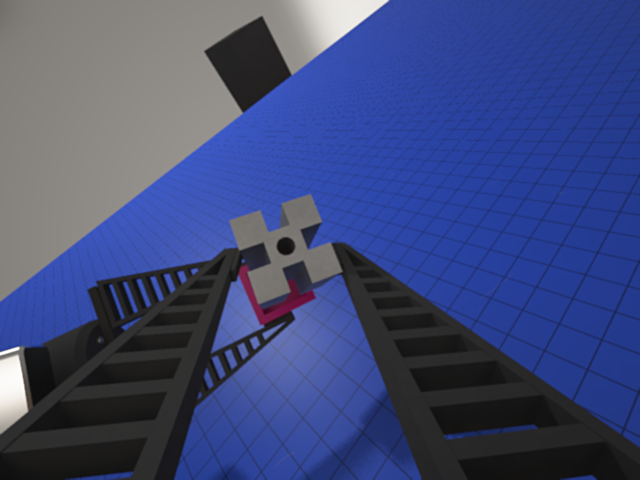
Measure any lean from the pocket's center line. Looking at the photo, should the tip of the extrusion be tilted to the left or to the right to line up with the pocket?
To the right.
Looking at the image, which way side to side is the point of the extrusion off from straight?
Left
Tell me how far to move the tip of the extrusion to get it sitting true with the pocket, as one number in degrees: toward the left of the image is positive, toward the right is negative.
-3°
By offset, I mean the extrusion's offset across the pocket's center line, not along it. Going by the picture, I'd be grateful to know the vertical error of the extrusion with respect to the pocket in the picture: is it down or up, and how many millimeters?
Up, 3 mm
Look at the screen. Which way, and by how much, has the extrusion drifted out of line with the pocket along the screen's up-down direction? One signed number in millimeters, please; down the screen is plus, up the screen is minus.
-3 mm
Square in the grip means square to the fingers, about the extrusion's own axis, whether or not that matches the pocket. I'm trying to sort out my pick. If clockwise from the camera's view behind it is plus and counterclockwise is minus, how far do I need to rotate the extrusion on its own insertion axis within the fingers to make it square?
18°
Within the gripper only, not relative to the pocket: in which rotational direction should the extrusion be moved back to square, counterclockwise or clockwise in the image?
Clockwise
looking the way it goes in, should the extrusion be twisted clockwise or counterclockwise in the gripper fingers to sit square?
clockwise
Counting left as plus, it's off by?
-5 mm
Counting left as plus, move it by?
5 mm
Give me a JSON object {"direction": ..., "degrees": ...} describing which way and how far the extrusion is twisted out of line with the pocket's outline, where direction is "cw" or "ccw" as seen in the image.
{"direction": "cw", "degrees": 4}
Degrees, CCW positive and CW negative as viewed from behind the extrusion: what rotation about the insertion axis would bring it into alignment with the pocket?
4°
